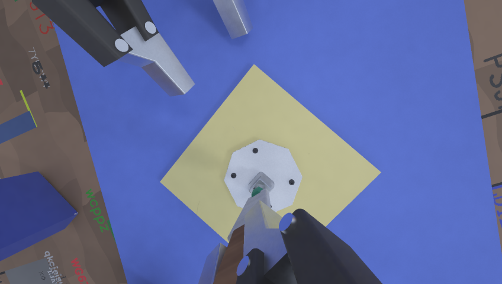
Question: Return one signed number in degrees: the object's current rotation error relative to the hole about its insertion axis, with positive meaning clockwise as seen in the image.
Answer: 15.7

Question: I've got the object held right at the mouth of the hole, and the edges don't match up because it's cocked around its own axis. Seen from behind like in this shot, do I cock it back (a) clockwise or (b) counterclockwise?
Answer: b

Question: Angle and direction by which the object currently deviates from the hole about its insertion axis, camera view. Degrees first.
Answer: 15.7° clockwise
